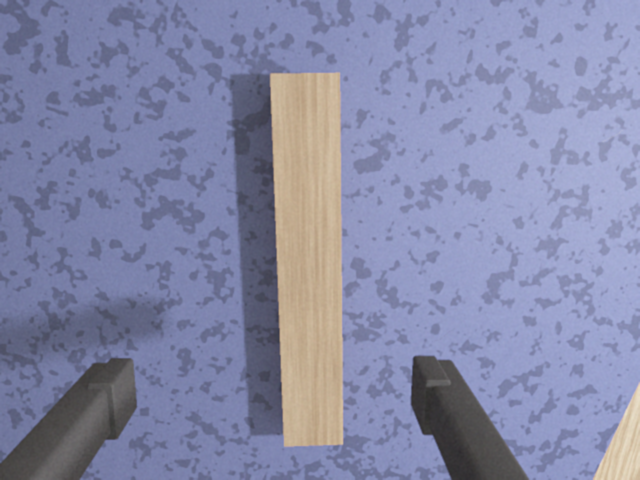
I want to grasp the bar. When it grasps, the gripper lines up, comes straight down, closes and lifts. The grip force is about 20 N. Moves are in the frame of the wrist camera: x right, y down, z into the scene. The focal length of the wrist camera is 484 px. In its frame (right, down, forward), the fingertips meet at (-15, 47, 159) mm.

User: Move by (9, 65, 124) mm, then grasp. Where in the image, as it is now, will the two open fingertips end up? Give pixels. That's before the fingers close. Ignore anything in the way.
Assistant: (232, 432) and (386, 430)

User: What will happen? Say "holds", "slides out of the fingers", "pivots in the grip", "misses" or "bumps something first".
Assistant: holds

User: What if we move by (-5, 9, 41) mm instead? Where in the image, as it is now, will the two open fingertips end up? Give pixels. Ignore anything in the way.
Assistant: (161, 375) and (380, 373)

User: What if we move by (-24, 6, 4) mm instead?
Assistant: (69, 397) and (339, 394)

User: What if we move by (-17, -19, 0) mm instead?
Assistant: (84, 324) and (361, 322)
